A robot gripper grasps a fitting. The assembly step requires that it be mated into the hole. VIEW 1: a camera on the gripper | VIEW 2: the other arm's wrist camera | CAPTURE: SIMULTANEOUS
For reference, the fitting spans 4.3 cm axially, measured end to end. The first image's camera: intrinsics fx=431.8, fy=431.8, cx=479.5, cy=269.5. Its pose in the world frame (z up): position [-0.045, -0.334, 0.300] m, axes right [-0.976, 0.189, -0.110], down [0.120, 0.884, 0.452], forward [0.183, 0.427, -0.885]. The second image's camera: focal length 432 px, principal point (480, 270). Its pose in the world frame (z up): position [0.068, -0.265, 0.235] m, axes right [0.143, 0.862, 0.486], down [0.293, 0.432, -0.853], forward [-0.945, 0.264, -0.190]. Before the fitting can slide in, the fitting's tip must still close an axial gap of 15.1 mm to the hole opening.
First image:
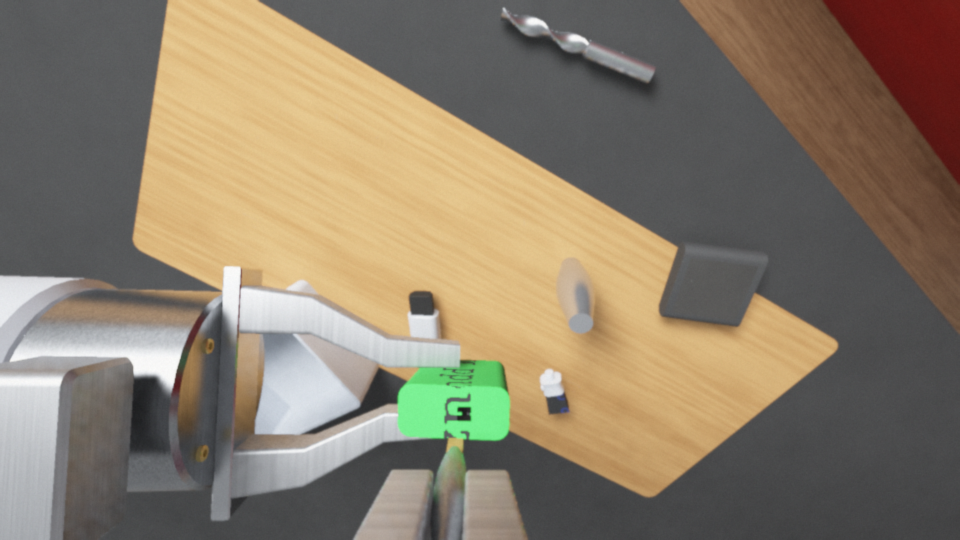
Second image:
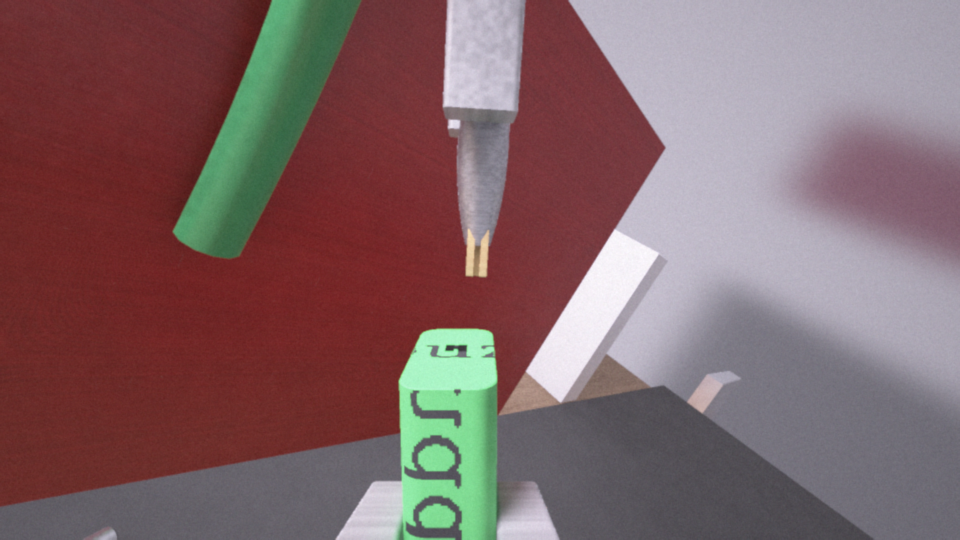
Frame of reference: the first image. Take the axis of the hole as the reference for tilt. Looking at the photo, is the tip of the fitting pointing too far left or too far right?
It's pointing too far left.
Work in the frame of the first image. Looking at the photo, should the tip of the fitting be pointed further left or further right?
It should be pointed further right.
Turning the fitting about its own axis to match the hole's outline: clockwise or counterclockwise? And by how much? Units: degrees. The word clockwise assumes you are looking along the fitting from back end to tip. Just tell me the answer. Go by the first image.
1.1° clockwise
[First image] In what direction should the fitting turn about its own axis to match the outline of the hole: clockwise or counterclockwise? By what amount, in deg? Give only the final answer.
1.1° clockwise
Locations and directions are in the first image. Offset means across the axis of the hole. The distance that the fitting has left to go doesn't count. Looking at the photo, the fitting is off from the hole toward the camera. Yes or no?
No
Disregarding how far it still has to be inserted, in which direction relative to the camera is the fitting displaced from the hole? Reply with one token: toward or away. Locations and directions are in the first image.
away
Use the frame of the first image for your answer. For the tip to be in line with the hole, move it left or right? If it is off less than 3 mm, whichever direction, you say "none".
none
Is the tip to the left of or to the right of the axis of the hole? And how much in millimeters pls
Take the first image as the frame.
0.5 mm left
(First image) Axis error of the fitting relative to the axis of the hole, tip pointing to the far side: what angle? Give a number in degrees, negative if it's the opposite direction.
-2.9
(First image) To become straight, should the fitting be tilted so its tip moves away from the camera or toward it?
It should be tilted so its tip moves away from the camera.
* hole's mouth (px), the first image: (464, 413)
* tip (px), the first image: (455, 445)
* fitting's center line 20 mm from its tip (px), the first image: (451, 482)
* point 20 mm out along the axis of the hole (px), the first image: (459, 436)
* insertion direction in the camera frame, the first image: [0.03, 0.04, 1.00]
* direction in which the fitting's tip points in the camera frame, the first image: [-0.01, -0.02, 1.00]
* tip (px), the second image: (475, 275)
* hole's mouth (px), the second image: (456, 347)
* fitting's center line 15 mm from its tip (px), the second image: (480, 198)
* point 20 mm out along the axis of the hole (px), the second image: (455, 249)
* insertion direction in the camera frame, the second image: [0.00, 0.99, 0.14]
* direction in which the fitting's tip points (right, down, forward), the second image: [-0.06, 0.99, 0.10]
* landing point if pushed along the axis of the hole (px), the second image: (475, 349)
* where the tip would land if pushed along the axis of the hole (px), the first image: (459, 426)
